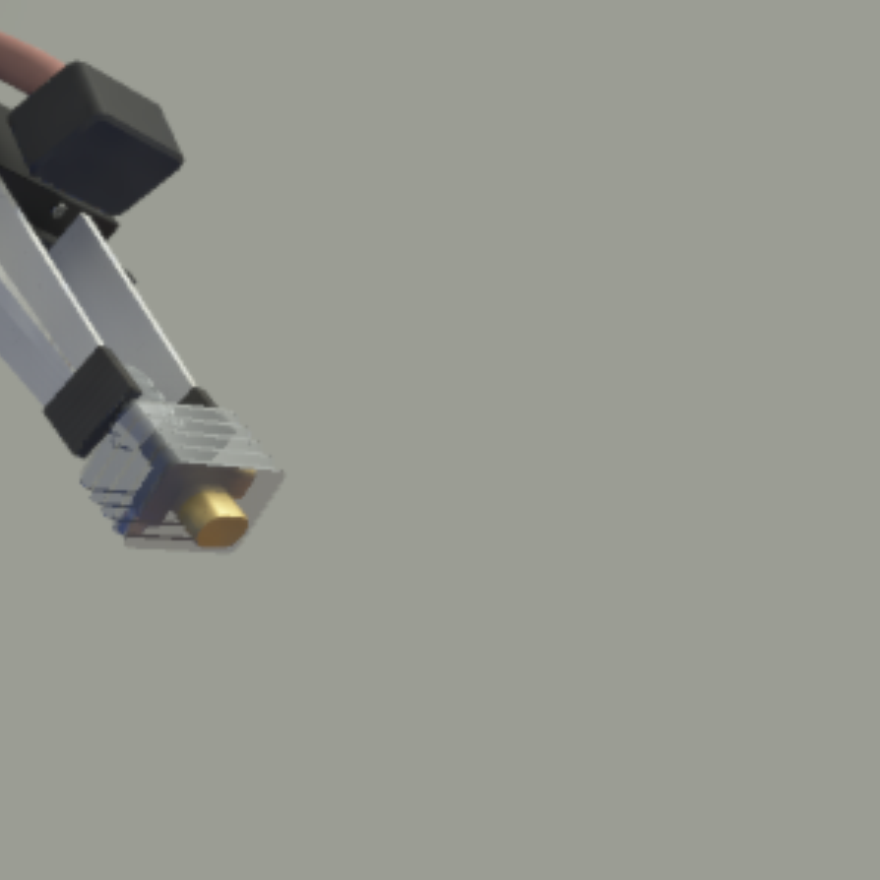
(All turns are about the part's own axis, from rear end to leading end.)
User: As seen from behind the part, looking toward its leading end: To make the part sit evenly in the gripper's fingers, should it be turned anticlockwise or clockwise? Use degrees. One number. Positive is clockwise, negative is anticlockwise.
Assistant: -13.0
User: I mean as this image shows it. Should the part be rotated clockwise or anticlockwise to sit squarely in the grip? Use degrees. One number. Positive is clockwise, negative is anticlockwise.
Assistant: 13.0
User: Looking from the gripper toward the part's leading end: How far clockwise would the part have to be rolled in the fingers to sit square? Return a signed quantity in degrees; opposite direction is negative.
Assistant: -13.0
